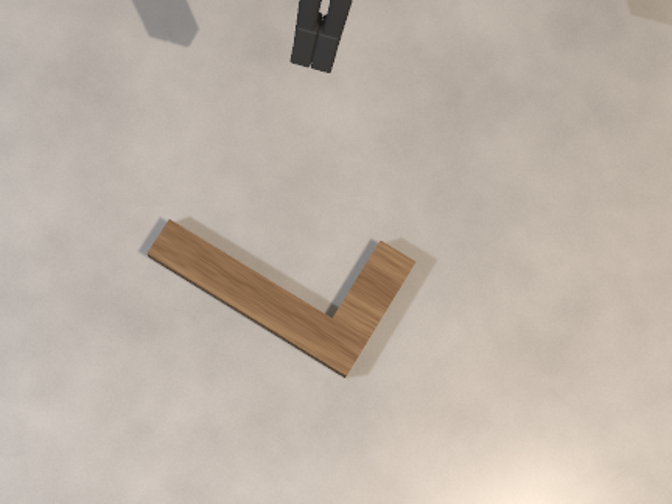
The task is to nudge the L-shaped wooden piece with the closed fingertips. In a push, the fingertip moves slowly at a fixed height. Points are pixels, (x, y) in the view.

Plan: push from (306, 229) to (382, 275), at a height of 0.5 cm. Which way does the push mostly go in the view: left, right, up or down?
right

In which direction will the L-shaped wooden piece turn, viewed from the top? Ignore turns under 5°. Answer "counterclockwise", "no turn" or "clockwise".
clockwise
